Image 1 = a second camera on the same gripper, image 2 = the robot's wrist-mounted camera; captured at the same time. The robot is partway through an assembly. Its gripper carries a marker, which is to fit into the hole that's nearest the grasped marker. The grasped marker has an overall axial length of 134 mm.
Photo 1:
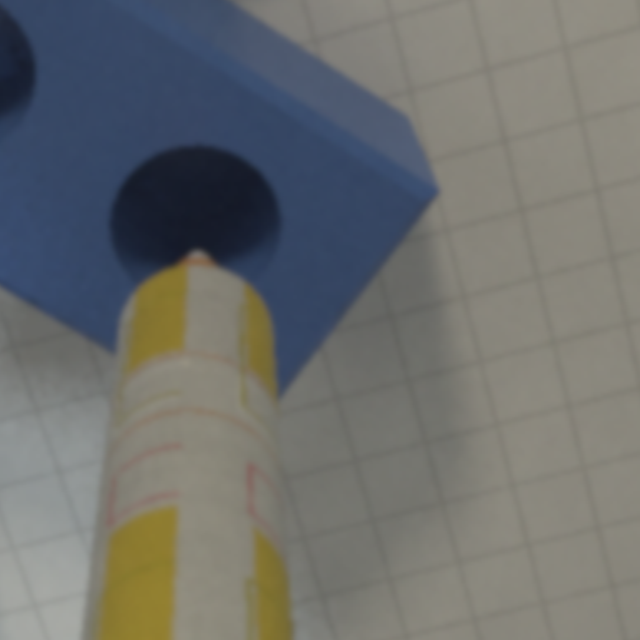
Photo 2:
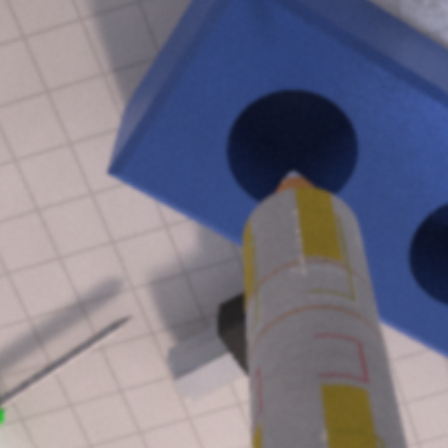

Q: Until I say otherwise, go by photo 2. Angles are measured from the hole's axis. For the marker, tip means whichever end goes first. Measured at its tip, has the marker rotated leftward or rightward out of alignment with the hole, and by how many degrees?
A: Leftward, 2°
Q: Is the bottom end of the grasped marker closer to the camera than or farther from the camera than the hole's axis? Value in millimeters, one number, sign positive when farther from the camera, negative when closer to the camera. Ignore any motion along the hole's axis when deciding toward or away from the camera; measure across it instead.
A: 0.0
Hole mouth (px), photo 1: (195, 226)
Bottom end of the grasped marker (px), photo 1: (198, 258)
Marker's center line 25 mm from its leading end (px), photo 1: (195, 340)
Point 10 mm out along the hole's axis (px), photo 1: (197, 254)
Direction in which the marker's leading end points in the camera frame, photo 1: [0.05, -0.34, 0.94]
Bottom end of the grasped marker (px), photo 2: (293, 176)
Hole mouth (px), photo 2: (292, 151)
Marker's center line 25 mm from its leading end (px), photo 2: (302, 243)
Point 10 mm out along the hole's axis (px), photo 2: (293, 173)
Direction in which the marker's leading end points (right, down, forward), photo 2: [-0.09, -0.43, 0.90]
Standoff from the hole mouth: 11.1 mm
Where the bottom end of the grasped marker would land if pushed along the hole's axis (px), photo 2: (292, 151)
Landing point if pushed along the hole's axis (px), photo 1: (196, 226)
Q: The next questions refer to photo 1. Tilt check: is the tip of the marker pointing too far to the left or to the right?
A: right
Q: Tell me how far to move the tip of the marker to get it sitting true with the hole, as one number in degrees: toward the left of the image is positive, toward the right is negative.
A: 2°
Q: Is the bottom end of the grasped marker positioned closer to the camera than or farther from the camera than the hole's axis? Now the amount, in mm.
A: 0.0 mm
